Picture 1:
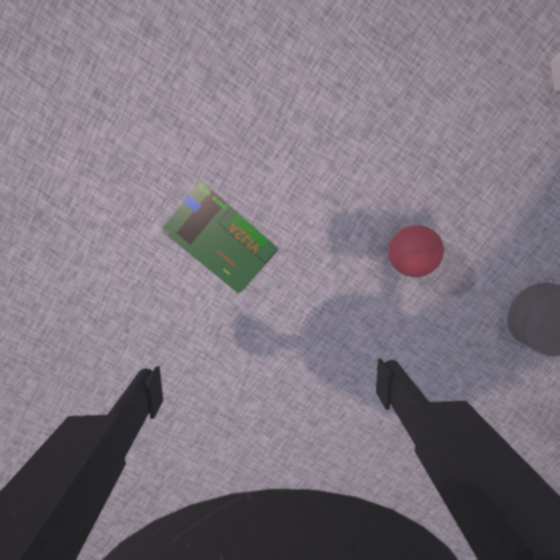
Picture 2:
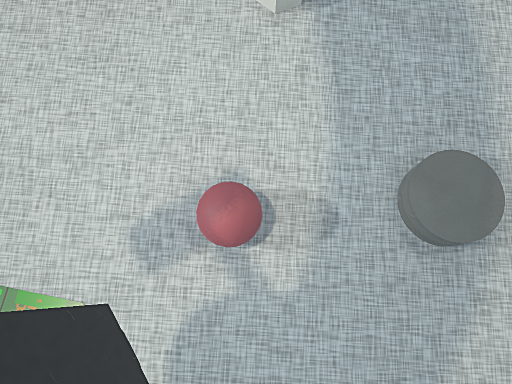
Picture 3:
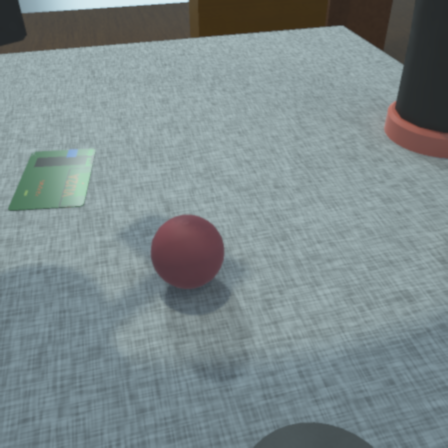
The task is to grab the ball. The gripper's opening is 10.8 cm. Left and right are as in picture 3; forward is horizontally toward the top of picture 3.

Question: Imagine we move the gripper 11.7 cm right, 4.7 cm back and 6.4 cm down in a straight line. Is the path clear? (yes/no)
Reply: yes
